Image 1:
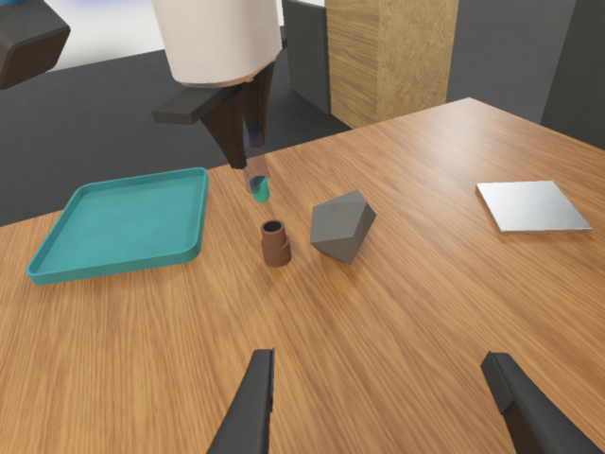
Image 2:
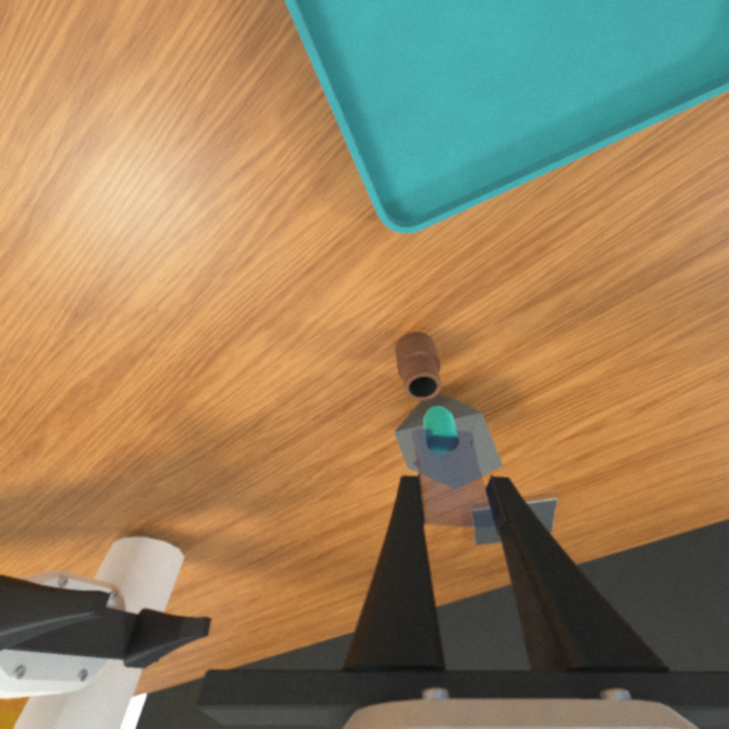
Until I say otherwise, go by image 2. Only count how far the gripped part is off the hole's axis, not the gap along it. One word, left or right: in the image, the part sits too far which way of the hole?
right
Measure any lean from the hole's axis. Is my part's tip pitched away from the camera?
Yes.
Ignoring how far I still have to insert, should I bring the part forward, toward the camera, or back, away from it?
I should bring it back.
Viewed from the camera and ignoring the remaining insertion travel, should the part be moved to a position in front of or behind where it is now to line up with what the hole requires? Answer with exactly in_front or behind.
behind
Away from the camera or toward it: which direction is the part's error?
Toward the camera.
